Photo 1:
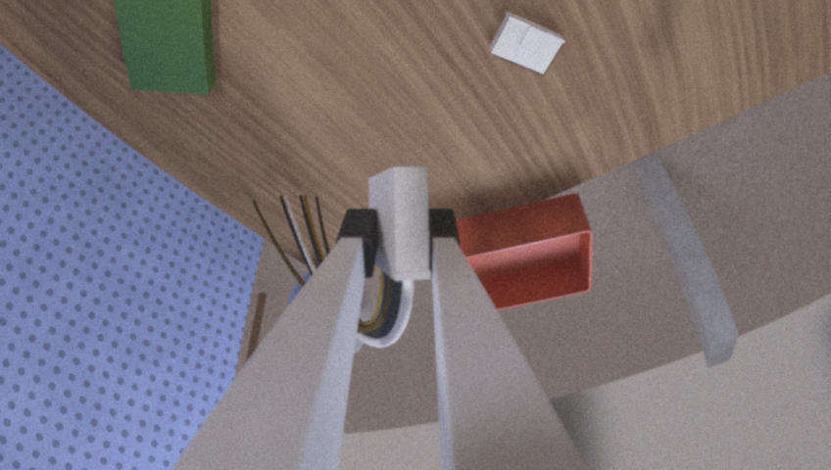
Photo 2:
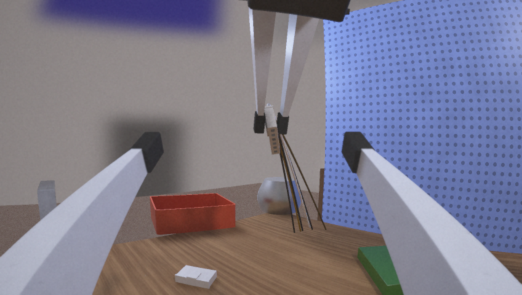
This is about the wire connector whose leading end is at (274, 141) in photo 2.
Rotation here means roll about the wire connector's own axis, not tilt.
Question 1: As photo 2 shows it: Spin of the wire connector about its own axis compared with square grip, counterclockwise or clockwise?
counterclockwise

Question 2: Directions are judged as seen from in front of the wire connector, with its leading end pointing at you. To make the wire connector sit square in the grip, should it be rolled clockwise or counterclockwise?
clockwise

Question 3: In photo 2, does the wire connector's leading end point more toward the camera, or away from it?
toward
